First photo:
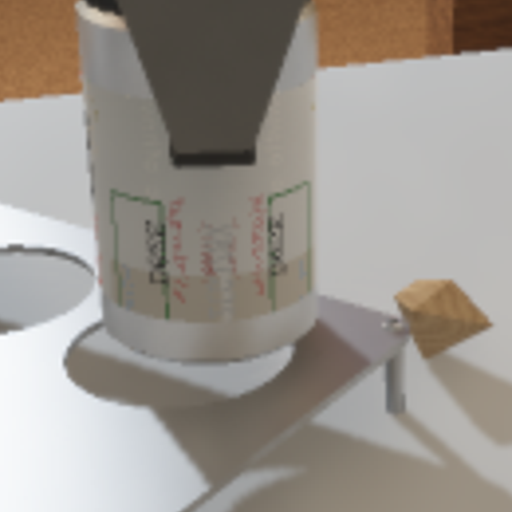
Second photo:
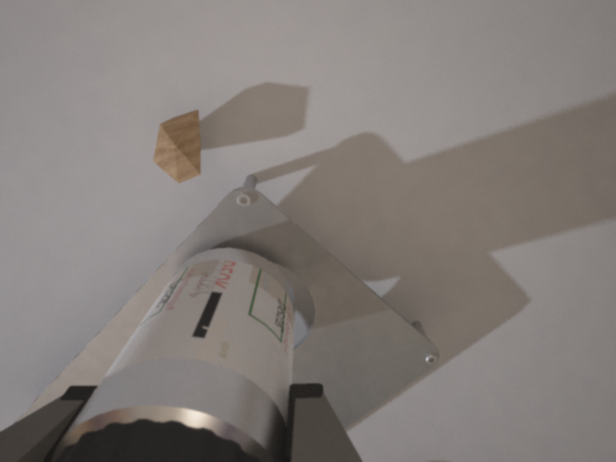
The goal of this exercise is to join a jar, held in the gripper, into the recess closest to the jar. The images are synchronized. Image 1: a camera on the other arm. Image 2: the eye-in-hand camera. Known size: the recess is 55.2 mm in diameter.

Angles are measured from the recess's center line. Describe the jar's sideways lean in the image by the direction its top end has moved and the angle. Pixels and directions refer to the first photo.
Right, 3°

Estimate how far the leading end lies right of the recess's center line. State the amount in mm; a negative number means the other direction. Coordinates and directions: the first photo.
8

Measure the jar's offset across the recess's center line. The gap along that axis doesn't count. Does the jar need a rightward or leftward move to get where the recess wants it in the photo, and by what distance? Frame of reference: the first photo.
Leftward, 8 mm

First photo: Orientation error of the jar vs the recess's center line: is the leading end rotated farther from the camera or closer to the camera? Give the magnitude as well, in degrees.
Closer, 2°

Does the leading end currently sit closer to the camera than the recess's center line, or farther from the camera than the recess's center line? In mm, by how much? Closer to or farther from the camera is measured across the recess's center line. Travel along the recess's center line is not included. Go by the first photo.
Farther, 7 mm

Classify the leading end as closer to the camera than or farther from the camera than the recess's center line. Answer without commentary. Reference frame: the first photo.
Farther

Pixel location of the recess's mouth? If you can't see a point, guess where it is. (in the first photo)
(179, 349)

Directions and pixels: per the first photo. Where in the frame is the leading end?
(211, 319)

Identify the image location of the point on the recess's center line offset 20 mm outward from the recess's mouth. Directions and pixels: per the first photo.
(171, 275)

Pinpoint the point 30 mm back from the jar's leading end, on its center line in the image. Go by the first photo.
(206, 205)

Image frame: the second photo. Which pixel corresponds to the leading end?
(232, 303)

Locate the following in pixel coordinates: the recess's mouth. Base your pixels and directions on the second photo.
(251, 314)

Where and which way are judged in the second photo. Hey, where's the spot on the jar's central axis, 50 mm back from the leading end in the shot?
(200, 398)

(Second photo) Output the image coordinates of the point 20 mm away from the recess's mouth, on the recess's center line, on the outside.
(245, 346)

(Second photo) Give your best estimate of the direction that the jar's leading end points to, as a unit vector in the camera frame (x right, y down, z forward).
[0.00, -0.38, 0.93]

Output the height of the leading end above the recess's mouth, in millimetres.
4 mm

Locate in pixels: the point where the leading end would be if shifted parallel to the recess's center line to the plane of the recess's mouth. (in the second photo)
(233, 297)

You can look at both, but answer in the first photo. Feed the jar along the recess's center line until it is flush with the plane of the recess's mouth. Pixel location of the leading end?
(212, 332)
